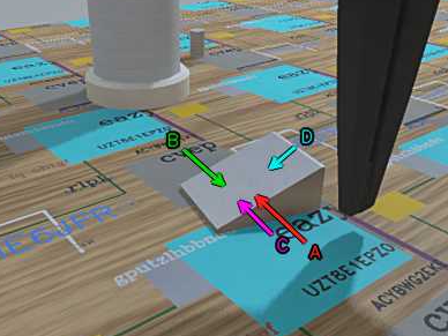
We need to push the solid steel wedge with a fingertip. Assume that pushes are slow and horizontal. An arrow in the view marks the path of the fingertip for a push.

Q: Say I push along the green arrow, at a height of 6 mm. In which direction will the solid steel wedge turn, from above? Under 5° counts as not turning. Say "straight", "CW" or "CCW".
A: CCW
